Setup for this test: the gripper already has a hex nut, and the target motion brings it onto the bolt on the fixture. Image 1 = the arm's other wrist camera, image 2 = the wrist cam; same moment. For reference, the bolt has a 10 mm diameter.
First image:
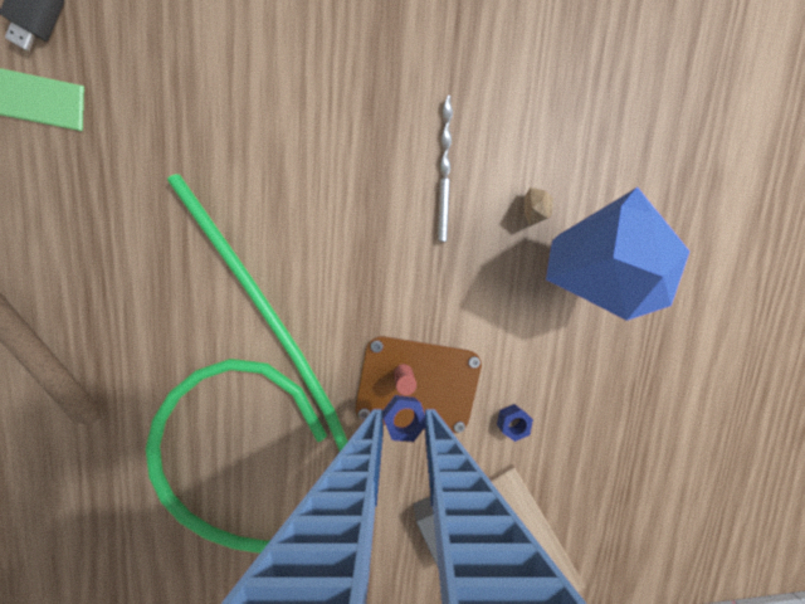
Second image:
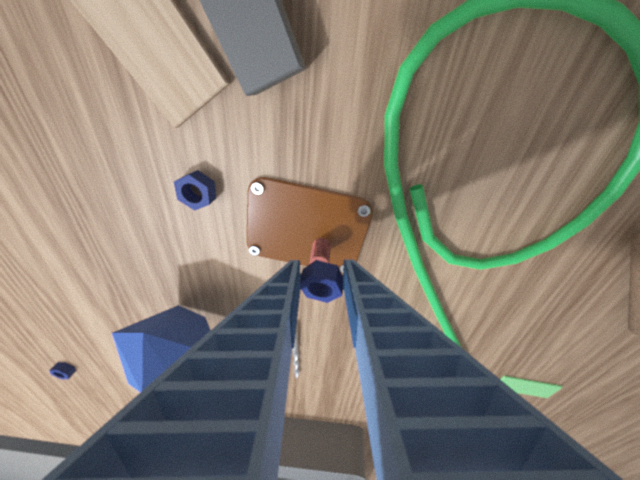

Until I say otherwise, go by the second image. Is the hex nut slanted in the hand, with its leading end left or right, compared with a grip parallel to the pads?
right
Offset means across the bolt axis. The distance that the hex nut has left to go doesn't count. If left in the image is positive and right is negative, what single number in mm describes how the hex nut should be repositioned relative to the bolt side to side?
+2.6 mm
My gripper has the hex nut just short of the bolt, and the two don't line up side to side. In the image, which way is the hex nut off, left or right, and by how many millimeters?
Right, 2.6 mm
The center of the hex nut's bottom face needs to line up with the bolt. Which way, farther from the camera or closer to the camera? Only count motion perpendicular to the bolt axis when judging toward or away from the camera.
farther
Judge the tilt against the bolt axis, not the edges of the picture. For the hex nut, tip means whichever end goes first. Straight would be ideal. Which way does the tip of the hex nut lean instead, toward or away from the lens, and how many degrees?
Toward the lens, 12°
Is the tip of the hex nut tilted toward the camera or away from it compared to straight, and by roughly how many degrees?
Toward the camera, 12°
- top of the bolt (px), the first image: (406, 386)
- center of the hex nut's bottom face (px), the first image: (402, 414)
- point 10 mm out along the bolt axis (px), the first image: (408, 395)
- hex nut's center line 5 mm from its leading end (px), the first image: (404, 418)
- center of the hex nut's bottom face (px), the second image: (323, 273)
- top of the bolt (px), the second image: (319, 264)
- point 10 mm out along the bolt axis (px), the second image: (317, 278)
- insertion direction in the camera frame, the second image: [0.08, -0.54, 0.84]
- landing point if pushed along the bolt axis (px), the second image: (326, 253)
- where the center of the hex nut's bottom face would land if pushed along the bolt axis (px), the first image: (399, 399)
